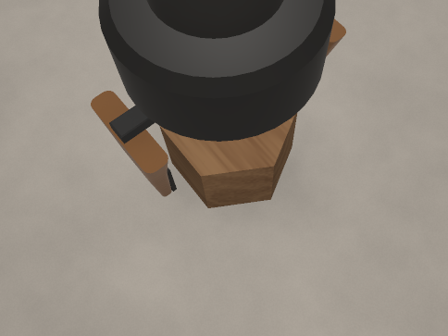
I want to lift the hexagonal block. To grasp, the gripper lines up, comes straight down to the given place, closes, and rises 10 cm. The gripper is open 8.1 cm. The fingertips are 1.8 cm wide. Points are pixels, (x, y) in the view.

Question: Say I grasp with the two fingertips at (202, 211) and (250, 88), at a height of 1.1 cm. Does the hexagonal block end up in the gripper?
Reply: Yes.
